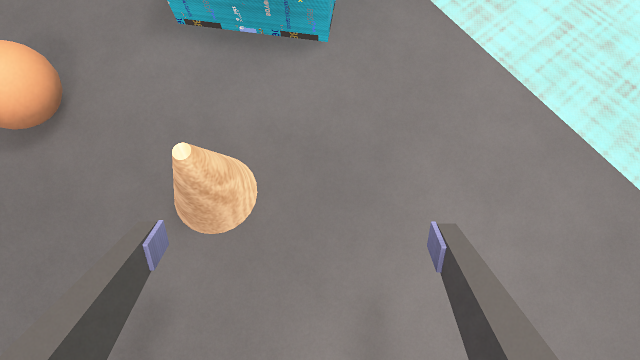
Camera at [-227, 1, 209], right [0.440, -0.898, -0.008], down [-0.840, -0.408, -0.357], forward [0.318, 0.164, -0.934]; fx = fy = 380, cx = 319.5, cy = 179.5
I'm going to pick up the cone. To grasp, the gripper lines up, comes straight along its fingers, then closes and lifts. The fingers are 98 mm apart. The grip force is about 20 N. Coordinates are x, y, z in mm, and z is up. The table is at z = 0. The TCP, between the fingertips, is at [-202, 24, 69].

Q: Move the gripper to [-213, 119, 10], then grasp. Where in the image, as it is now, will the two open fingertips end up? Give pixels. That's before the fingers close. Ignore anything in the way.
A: [53, 199] and [230, 200]

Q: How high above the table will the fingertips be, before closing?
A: 10 mm

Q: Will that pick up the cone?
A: No
